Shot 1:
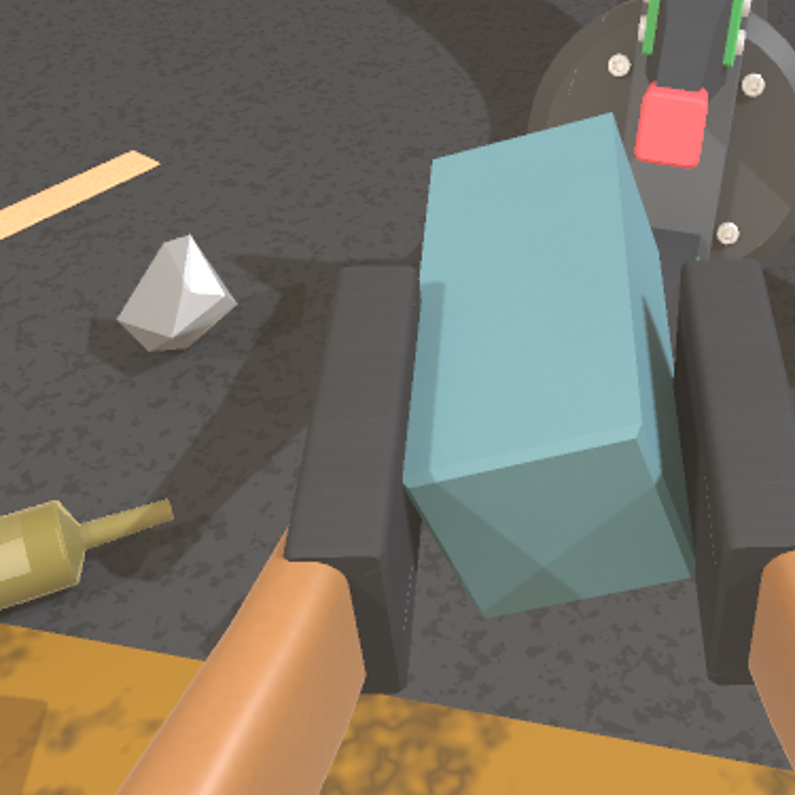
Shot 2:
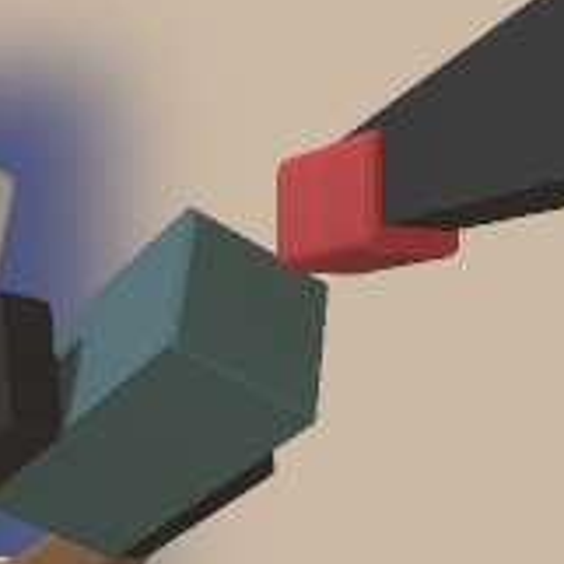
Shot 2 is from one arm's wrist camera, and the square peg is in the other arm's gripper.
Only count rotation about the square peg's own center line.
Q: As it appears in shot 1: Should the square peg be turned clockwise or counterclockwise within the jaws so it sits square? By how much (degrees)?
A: clockwise, 16 deg

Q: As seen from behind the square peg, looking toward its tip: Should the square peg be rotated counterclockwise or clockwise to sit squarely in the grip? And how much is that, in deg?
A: clockwise, 16 deg

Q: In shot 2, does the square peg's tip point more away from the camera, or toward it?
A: toward

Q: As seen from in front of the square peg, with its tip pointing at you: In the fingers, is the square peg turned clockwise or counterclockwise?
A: clockwise
